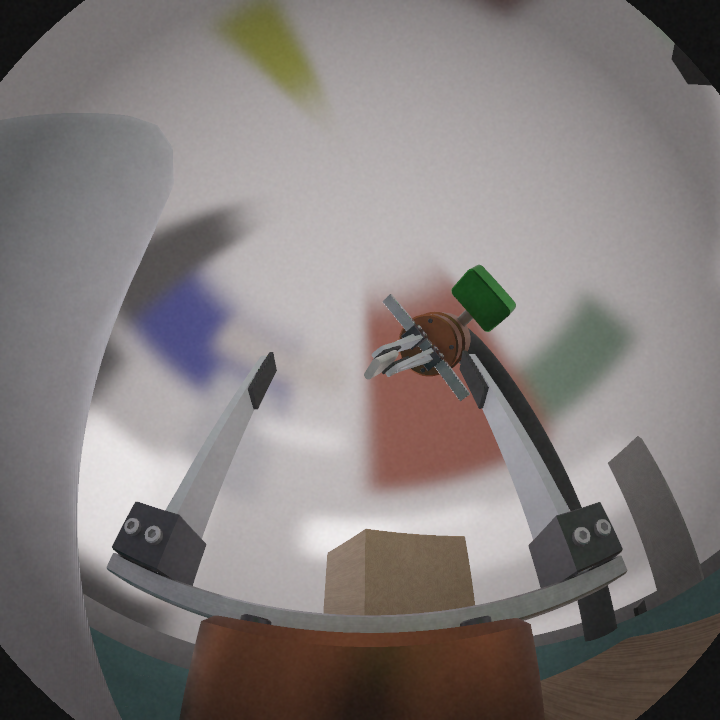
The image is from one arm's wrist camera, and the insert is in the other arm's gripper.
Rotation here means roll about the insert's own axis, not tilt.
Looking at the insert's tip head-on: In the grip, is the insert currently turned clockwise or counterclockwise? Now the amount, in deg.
16° counterclockwise
